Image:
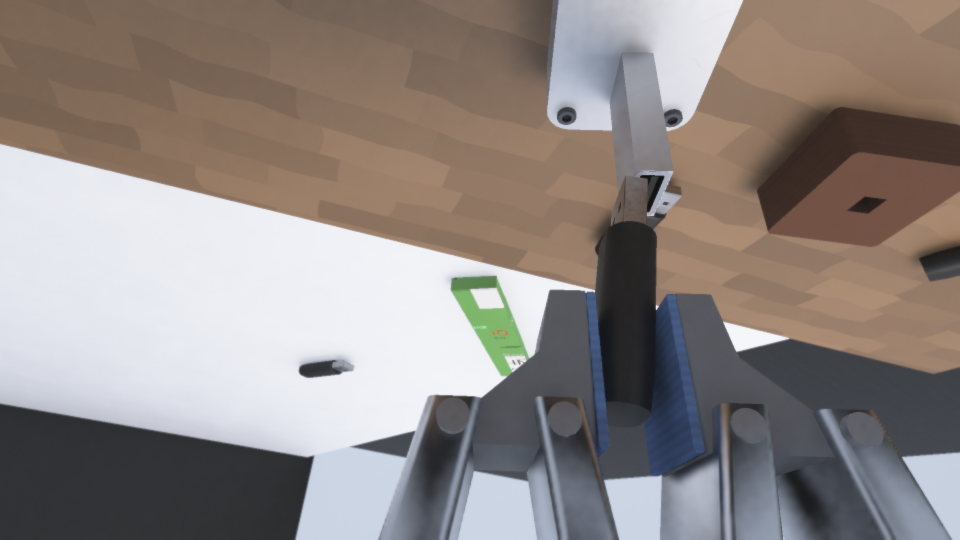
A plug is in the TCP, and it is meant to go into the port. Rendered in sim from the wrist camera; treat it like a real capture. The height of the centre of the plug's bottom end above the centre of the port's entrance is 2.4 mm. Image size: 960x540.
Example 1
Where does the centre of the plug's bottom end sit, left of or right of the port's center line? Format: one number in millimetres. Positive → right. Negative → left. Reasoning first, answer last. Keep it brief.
Tip at (628, 195), port at (645, 194)
Gap along the axis ≈ 2.4 mm
Pushed straight in, it lands at (628, 187)
Its miss has a component of 16.2 px left
Scale that way ≈ 4.98 px/mm
Offset = 16.2 / 4.98 = 3.3 mm
Answer: -3.3

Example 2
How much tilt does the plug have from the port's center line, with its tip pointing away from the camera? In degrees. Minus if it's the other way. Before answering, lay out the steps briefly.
Tip at (628, 195)
30 mm back along its center line: (622, 325)
If it were straight, that would be at (643, 329)
The difference has a component of 4.0 px towards the camera
At about 2.32 px/mm, that's 4.0 / 2.32 = 1.7 mm
Its rear end leans asin(1.7 / 30) = 3° that way, so its tip points away from the camera
Answer: 3

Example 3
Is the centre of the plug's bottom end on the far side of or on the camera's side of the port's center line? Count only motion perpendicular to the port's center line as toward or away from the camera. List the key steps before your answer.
Tip at (628, 195), port at (645, 194)
Gap along the axis ≈ 2.4 mm
Pushed straight in, it lands at (628, 187)
Its miss has a component of 10.0 px towards the camera
Scale that way ≈ 2.97 px/mm
Offset = 10.0 / 2.97 = 3.4 mm
Answer: Camera's side

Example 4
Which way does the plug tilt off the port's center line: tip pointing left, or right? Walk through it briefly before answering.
Tip at (628, 195)
30 mm back along its center line: (622, 325)
If it were straight, that would be at (643, 329)
The difference has a component of 20.1 px left
At about 5.89 px/mm, that's 20.1 / 5.89 = 3.4 mm
Its rear end leans asin(3.4 / 30) = 7° that way, so its tip points right
Answer: Right
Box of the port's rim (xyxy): [627, 174, 665, 212]
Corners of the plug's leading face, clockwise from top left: (625, 174), (648, 177), (632, 215), (611, 212)
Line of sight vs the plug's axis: 49°
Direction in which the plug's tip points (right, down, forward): [0.19, -0.84, 0.51]
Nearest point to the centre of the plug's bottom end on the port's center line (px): (646, 203)
